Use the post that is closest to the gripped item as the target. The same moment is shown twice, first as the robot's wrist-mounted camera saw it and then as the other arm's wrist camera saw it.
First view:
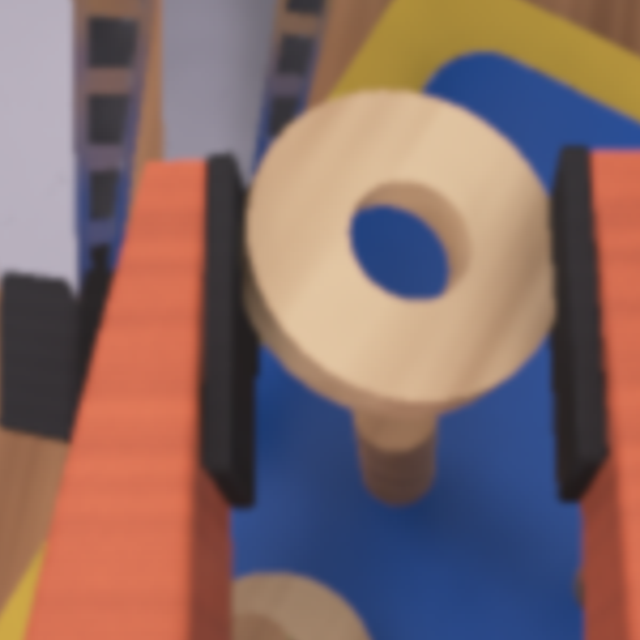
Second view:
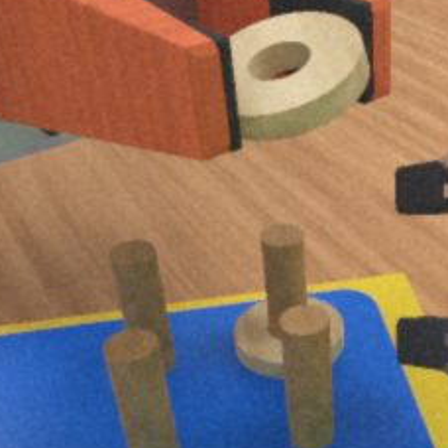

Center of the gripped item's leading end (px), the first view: (390, 262)
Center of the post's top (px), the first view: (395, 409)
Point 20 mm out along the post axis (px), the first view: (393, 356)
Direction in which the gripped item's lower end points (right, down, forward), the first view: [-0.31, 0.30, 0.90]
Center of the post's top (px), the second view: (304, 319)
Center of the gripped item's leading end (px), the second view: (289, 87)
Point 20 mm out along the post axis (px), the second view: (298, 228)
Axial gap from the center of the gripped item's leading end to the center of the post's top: 45.6 mm
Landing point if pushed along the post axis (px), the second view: (304, 319)
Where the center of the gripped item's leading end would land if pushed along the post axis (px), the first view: (396, 409)

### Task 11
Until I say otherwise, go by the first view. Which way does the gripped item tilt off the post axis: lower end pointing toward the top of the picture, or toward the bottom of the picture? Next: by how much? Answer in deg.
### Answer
Down, 1°

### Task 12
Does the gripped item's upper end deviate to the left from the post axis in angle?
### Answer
No

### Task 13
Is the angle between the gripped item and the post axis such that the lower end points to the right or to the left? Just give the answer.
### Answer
Left

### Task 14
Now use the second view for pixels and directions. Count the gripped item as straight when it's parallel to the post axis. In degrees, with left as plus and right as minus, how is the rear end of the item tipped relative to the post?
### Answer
+15°

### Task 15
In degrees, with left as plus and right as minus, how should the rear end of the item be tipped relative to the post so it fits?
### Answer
-15°
